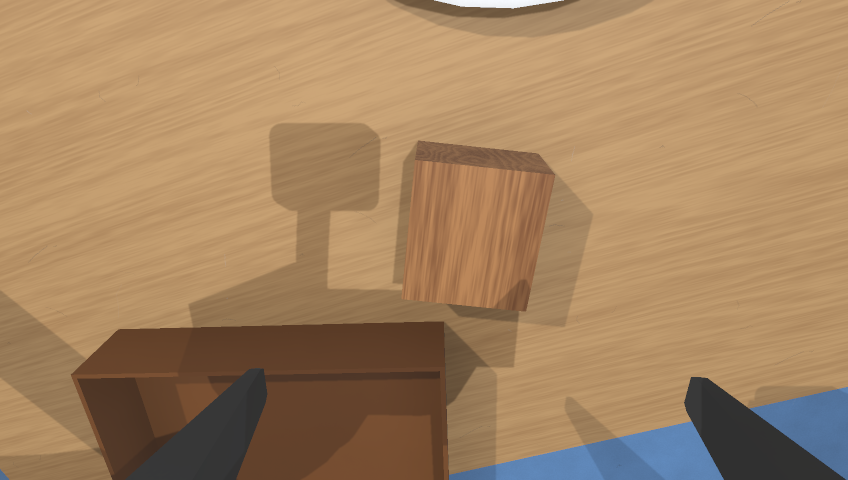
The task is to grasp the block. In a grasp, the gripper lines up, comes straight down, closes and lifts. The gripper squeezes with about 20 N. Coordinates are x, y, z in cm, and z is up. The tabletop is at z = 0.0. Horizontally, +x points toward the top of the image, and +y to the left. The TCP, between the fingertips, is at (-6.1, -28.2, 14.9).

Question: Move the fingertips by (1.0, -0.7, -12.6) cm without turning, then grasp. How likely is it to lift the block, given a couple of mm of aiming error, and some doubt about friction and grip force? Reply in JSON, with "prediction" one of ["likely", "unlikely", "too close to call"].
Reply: {"prediction": "likely"}
